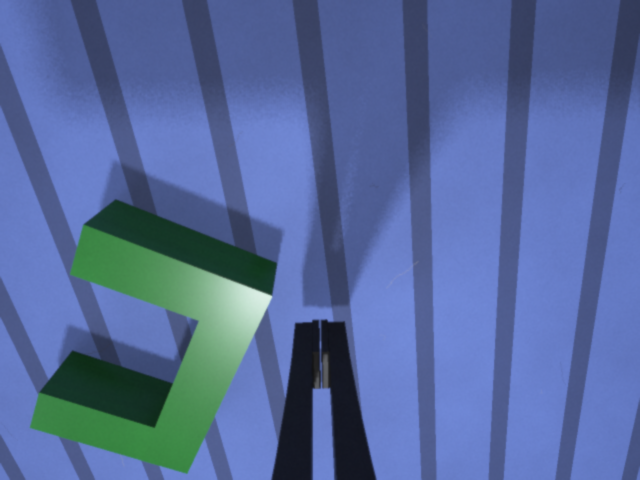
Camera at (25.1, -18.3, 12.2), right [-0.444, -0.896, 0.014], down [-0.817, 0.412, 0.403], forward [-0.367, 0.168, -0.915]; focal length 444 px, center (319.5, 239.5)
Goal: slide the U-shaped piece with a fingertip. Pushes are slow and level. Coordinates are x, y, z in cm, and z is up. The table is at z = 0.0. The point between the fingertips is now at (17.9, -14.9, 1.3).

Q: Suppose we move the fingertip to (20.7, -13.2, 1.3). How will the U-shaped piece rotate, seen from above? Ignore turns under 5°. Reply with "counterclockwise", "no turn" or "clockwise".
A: counterclockwise

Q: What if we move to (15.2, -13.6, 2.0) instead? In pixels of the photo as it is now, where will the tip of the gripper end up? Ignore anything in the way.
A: (321, 431)

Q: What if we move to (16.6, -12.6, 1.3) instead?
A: (274, 394)
